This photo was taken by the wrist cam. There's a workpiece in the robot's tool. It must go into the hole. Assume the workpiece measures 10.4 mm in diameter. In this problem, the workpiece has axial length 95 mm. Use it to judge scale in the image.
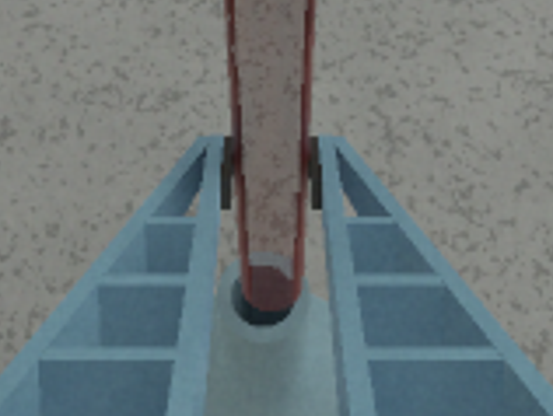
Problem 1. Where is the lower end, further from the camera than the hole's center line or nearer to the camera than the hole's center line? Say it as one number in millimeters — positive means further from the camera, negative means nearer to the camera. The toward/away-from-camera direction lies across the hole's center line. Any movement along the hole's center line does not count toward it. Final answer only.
0.1

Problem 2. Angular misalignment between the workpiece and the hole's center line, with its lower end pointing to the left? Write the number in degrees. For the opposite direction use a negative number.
0

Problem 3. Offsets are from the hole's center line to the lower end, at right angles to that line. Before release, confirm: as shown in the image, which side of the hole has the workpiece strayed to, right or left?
Right

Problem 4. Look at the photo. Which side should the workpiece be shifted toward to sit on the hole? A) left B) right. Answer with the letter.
A

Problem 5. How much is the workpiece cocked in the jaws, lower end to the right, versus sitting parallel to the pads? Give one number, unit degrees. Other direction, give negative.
0
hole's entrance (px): [263, 295]
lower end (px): [271, 281]
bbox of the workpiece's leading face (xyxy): [240, 252, 303, 311]
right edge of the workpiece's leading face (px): [303, 281]
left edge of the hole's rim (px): [230, 295]
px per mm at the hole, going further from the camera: 5.6
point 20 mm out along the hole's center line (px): [262, 246]
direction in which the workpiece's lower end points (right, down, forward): [0.00, 0.61, 0.79]
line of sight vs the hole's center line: 22°
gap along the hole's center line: 5.7 mm
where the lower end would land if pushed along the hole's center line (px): [271, 294]
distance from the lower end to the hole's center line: 1.5 mm
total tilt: 1°
